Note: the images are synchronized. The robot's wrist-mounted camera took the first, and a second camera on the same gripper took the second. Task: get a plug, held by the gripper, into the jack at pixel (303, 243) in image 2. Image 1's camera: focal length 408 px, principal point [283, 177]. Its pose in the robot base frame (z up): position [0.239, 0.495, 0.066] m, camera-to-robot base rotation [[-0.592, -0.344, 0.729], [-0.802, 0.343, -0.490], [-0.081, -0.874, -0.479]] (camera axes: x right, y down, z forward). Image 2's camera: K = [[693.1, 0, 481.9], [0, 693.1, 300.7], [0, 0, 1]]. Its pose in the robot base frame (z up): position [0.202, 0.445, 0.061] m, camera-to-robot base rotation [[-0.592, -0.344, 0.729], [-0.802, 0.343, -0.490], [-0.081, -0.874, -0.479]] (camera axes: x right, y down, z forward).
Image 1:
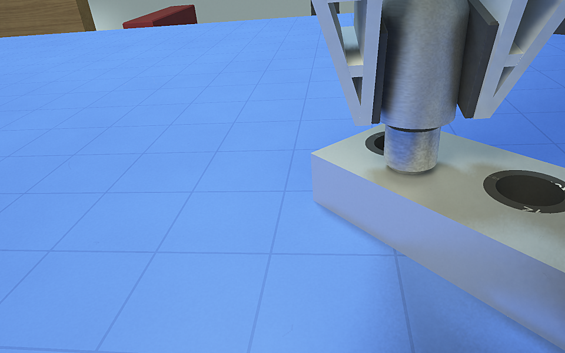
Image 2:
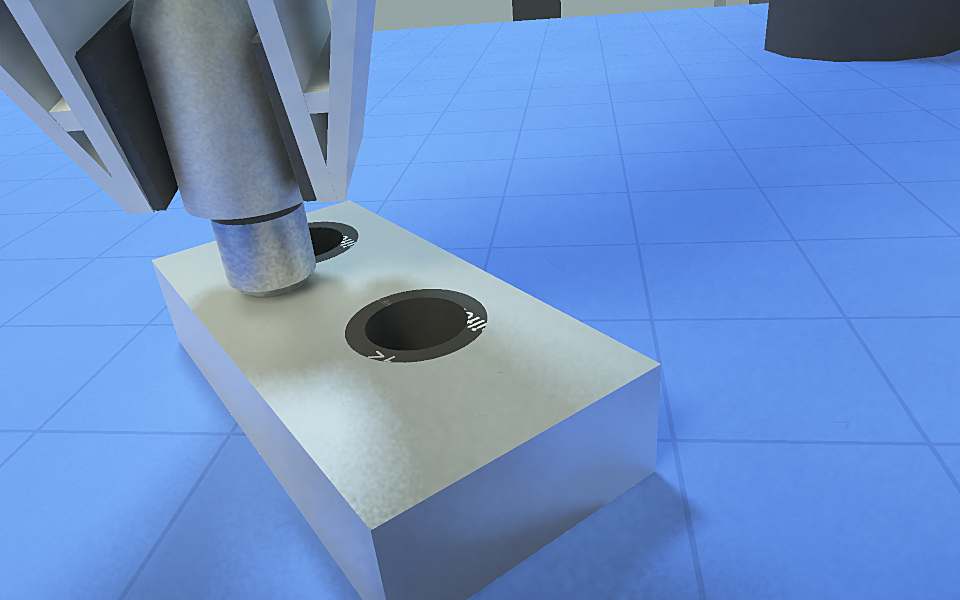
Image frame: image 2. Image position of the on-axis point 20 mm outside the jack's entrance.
[276, 125]

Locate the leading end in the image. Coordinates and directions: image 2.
[275, 283]

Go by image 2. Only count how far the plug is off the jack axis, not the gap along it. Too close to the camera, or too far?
Too close.

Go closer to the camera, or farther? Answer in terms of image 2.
Farther.

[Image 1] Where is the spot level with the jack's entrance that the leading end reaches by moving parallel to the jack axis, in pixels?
[409, 167]

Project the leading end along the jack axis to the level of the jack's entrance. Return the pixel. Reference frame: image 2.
[275, 284]

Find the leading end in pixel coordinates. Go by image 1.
[409, 166]

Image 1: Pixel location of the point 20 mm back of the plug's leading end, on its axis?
[415, 89]

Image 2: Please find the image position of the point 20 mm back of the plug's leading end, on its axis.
[243, 152]

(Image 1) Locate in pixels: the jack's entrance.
[398, 143]

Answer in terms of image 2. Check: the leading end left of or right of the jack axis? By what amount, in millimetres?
5.6 mm left

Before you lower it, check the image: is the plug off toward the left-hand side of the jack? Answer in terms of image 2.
Yes

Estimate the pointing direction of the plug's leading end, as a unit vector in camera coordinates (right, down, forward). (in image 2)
[0.07, 0.87, 0.48]

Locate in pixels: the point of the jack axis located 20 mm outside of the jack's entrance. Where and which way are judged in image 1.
[402, 73]
